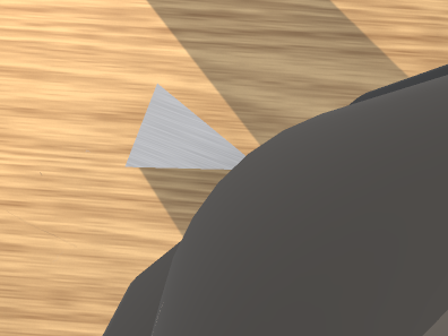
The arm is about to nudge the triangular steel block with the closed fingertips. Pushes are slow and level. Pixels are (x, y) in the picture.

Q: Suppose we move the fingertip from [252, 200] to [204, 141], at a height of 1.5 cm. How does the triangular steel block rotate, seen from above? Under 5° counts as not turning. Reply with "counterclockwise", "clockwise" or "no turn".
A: counterclockwise
